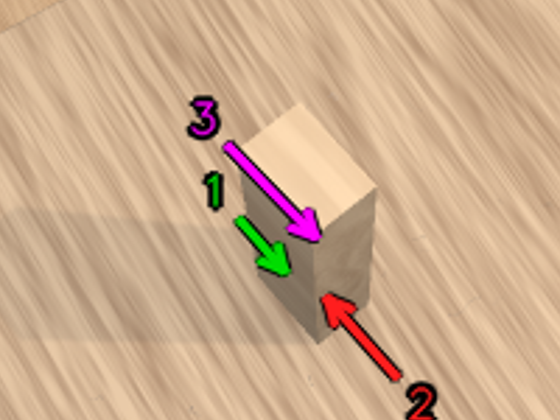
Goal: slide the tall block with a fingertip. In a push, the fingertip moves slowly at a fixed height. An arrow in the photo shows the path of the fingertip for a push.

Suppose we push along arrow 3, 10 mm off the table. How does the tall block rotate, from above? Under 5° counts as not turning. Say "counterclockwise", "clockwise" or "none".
clockwise
